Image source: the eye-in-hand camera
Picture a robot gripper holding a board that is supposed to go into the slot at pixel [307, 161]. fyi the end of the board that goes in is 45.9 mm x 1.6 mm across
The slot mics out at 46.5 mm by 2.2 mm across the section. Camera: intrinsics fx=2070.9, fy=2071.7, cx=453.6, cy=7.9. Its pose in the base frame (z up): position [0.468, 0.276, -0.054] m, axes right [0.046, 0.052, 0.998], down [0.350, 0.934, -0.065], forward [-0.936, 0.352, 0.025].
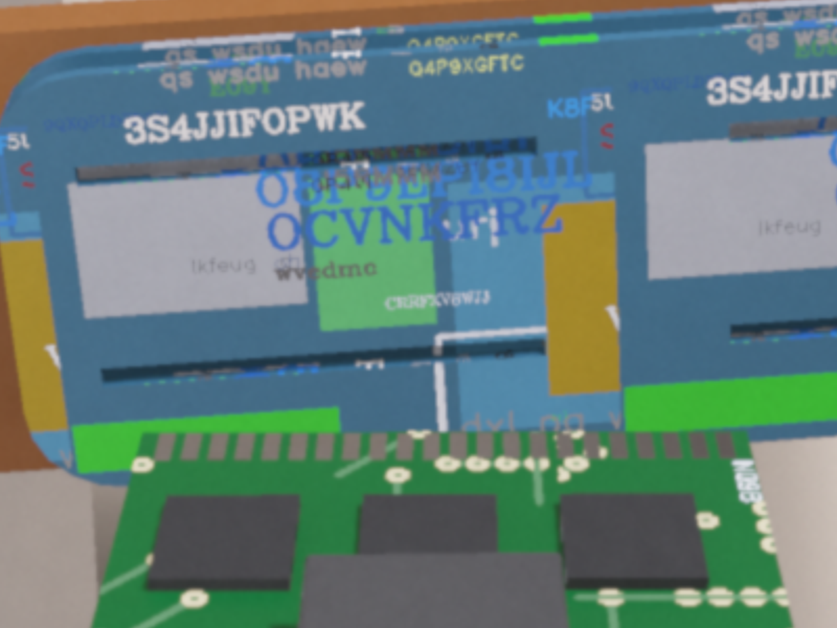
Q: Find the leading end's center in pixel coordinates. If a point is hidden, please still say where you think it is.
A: [444, 439]
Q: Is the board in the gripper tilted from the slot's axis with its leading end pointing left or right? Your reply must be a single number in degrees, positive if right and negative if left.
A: 3
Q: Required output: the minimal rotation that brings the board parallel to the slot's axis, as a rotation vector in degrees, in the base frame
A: [0, -3, 0]
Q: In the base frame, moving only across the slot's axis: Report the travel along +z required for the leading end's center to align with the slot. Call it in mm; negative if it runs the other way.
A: -11.6
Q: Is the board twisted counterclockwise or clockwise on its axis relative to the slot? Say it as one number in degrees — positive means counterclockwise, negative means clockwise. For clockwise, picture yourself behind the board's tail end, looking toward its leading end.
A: -3
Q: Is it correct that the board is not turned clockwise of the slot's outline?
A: No
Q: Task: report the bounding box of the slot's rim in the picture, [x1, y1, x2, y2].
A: [74, 136, 537, 187]
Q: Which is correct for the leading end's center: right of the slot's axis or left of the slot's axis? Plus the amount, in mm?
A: 11.5 mm right
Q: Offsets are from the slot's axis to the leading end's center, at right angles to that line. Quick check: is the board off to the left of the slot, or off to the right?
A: It's off to the right.
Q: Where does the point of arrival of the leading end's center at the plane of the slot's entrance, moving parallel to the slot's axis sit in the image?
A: [421, 145]
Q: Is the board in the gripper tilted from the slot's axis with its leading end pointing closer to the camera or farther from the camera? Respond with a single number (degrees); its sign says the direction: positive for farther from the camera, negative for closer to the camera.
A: 0
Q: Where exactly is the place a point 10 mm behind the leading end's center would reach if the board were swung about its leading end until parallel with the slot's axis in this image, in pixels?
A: [450, 515]
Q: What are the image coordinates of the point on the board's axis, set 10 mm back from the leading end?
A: [443, 515]
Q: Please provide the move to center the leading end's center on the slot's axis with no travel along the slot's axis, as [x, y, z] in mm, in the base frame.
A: [0.0, 0.9, -11.6]
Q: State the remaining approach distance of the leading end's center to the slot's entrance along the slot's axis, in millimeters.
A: 54.2 mm
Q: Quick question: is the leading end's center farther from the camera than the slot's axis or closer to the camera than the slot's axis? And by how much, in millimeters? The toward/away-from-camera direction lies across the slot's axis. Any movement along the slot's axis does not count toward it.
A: 1.6 mm closer
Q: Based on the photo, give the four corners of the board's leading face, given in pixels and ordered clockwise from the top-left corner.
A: [147, 431], [741, 429], [740, 447], [148, 449]
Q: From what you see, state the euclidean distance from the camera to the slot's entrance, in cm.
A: 20.9 cm
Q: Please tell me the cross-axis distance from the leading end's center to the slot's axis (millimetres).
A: 11.6
